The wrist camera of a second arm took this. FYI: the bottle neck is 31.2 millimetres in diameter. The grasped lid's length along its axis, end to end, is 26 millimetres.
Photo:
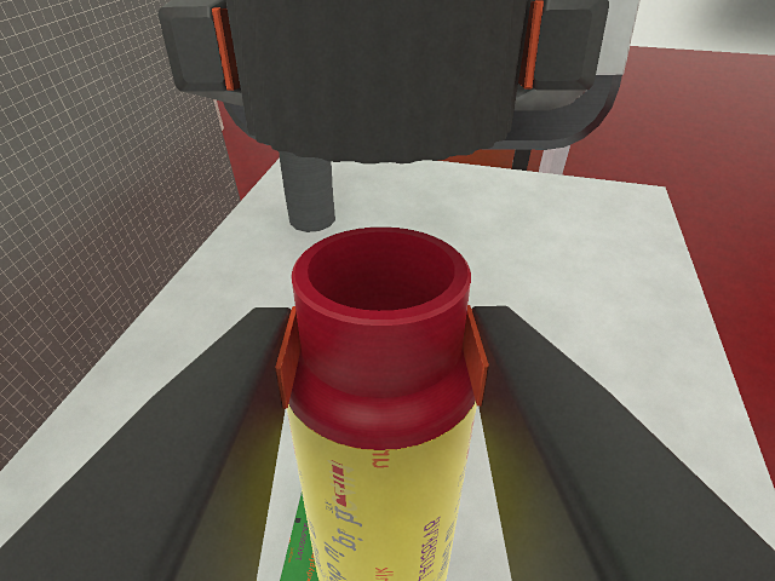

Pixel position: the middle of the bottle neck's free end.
[381, 266]
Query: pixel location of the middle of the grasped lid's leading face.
[379, 120]
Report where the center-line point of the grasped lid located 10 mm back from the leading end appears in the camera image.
[379, 40]
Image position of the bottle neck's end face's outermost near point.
[381, 319]
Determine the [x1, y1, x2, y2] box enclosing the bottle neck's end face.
[294, 227, 467, 319]
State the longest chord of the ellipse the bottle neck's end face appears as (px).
173
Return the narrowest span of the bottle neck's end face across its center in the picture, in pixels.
92
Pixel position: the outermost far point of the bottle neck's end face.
[381, 226]
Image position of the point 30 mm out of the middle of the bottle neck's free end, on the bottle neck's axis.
[380, 79]
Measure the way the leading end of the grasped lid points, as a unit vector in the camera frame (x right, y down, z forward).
[-0.01, 0.82, 0.57]
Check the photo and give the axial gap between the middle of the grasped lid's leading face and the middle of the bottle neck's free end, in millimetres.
25
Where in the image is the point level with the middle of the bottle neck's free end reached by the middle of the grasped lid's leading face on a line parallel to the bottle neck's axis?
[380, 266]
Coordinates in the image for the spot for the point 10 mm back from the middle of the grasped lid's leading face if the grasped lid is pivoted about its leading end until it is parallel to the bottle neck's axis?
[379, 40]
